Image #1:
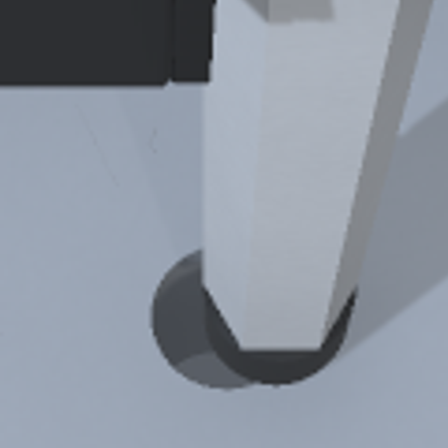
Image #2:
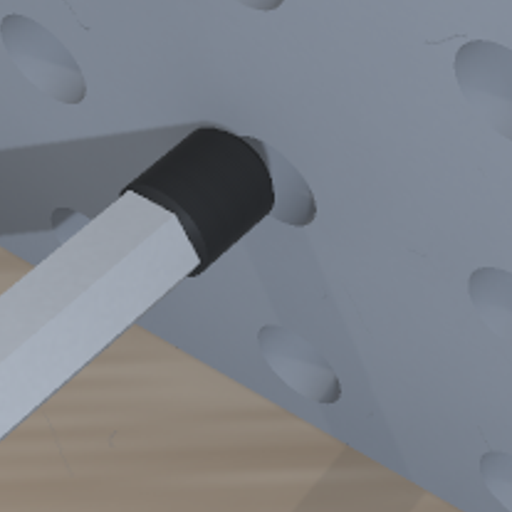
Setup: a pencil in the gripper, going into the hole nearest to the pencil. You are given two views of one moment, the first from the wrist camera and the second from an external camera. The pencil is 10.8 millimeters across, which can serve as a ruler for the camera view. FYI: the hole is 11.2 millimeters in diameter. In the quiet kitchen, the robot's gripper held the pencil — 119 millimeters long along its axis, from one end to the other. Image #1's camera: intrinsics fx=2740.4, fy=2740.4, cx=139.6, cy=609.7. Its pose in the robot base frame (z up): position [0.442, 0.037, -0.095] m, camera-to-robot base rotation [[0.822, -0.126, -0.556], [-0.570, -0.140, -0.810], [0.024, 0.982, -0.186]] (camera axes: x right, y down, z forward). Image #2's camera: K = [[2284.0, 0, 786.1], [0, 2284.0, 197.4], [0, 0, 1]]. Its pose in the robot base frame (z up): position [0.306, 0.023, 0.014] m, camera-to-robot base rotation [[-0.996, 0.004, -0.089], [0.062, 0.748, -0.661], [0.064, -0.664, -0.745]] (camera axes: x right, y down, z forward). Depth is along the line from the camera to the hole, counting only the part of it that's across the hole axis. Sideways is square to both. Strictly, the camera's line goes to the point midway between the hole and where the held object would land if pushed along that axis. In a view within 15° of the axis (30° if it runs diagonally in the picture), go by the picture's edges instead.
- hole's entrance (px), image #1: (226, 316)
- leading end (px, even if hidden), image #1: (275, 316)
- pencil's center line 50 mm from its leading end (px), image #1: (299, 141)
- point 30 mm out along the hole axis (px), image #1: (240, 179)
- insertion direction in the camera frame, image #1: [0.00, 0.19, 0.98]
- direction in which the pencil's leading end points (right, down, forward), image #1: [0.02, 0.09, 1.00]
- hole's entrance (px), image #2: (270, 181)
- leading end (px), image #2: (236, 167)
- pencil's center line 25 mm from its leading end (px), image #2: (57, 319)
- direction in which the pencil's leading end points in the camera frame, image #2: [0.49, -0.56, 0.67]
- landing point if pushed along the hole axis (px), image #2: (240, 164)
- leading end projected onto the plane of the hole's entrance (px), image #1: (275, 318)
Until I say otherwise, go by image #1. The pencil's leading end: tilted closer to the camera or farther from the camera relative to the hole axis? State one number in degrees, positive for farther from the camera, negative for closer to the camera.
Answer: 6
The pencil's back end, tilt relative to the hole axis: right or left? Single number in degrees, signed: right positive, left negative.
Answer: -1
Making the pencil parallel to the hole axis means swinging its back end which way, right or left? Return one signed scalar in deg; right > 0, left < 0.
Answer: 1
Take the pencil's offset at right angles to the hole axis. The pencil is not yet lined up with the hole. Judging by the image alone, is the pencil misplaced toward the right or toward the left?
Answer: Toward the right
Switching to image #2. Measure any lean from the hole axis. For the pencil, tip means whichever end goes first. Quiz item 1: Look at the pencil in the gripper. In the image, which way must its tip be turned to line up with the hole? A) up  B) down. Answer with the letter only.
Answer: A
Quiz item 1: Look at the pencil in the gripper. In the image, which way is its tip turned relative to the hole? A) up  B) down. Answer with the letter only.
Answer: B
